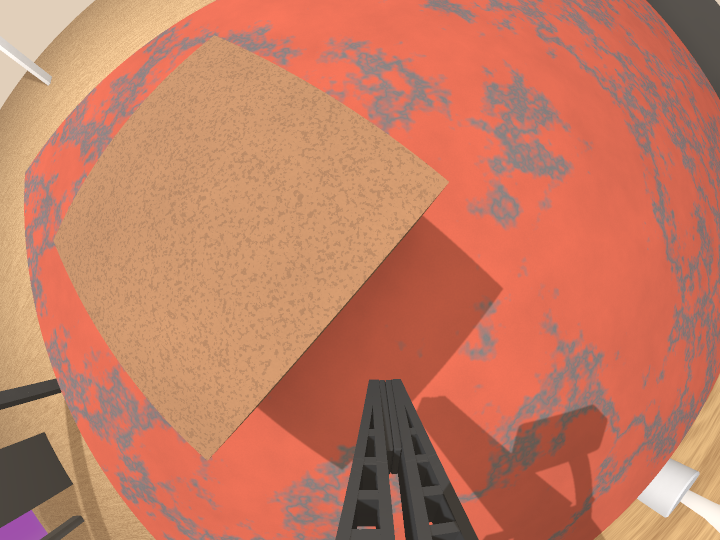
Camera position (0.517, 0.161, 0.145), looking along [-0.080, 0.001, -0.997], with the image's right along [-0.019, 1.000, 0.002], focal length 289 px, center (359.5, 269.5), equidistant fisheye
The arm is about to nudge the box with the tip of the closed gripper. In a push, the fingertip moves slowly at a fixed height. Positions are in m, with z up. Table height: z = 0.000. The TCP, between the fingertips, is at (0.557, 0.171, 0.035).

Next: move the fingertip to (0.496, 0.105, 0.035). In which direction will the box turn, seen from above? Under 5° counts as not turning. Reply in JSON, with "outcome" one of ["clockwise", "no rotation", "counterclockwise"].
{"outcome": "no rotation"}
